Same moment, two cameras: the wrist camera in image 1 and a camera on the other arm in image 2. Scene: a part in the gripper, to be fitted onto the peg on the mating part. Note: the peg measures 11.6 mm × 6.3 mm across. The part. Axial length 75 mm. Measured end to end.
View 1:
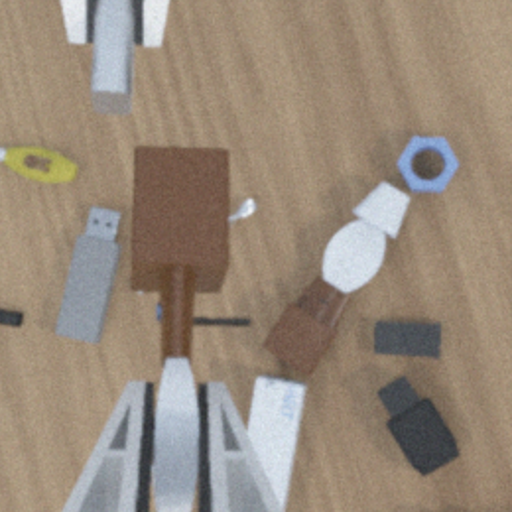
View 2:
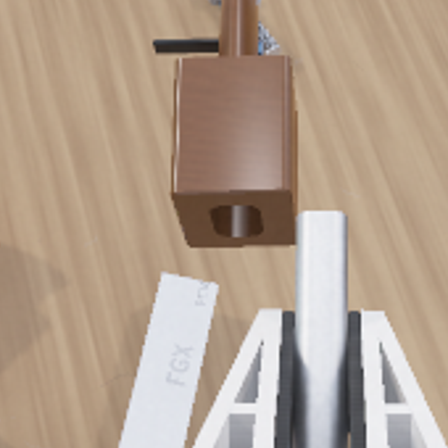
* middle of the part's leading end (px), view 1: (179, 167)
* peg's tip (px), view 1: (111, 103)
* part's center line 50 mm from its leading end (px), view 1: (173, 470)
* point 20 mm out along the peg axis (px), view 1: (104, 225)
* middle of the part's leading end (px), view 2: (237, 221)
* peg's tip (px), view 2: (322, 229)
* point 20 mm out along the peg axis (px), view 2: (323, 87)
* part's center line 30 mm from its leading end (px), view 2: (239, 21)
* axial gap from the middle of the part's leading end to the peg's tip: 6.6 mm
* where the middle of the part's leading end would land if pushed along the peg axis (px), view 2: (235, 268)
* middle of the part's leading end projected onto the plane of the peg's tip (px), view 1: (181, 130)

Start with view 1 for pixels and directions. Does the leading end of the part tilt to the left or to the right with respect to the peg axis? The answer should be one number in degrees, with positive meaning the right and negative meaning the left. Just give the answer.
-1

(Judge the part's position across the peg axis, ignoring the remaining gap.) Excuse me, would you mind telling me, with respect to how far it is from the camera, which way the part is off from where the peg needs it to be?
Too far from the camera

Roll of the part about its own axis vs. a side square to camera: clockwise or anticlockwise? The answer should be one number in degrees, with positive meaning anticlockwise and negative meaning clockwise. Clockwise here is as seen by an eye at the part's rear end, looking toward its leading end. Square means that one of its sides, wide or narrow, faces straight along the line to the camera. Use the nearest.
-2

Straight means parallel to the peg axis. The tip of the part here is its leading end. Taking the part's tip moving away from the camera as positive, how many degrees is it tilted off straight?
3°

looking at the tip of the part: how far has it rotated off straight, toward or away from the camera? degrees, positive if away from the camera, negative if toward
+3°

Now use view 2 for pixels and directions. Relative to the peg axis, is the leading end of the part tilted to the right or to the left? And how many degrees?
right, 1°

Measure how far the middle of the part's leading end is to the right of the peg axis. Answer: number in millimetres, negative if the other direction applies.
-10.9

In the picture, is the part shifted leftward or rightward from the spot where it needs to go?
It's shifted leftward.
